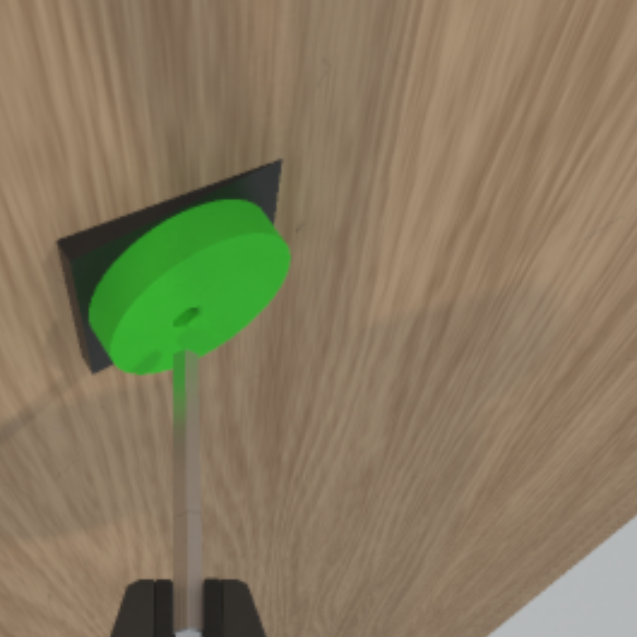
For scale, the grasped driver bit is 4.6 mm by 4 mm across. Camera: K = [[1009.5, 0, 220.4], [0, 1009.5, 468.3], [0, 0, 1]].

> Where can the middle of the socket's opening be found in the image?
(187, 319)

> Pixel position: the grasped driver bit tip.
(185, 357)

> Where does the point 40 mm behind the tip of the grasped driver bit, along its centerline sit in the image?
(187, 584)

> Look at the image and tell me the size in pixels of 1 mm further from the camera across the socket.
2.8

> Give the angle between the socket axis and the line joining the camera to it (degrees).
64.6°

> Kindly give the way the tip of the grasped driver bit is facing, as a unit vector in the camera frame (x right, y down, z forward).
[-0.03, -0.82, 0.56]

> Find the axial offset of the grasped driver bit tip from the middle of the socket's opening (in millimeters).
4.8 mm

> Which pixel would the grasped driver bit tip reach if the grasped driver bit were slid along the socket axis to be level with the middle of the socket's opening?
(169, 334)

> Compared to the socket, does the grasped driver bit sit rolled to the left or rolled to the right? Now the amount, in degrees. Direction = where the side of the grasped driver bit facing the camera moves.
Unclear from this view: probably between 19.0° left and 19.0° right. A closer look or another angle would help.

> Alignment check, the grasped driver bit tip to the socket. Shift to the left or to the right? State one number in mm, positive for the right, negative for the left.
3.5

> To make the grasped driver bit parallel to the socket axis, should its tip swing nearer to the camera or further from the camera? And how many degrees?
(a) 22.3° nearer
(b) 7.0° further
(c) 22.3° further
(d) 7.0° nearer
a

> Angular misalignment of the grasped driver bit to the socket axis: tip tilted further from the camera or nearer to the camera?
further

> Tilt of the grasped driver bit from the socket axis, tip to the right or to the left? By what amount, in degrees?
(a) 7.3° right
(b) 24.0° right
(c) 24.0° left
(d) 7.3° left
b

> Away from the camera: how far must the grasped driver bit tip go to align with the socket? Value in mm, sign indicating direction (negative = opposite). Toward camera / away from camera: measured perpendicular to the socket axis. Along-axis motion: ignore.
-0.9
